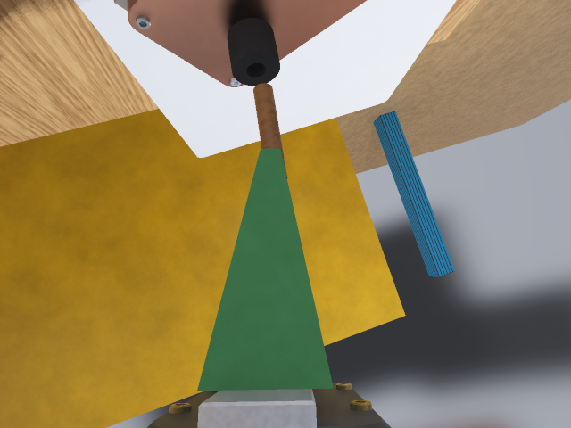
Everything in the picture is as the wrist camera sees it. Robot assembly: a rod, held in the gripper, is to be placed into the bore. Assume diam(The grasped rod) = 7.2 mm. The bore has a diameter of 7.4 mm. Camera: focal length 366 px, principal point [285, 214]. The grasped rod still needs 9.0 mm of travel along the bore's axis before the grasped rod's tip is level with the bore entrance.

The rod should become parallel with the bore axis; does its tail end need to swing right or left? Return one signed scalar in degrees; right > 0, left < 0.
1
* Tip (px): [263, 89]
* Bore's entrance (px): [256, 70]
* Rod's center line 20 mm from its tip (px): [270, 137]
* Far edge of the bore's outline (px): [257, 77]
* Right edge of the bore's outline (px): [266, 68]
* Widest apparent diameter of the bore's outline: 20 px
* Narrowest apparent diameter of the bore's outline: 14 px
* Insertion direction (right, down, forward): [-0.17, -0.93, 0.32]
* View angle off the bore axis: 50 degrees
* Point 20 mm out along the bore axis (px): [264, 115]
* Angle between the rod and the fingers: 7 degrees
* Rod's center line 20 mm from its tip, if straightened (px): [271, 137]
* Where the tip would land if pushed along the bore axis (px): [259, 69]
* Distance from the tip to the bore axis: 1.2 mm
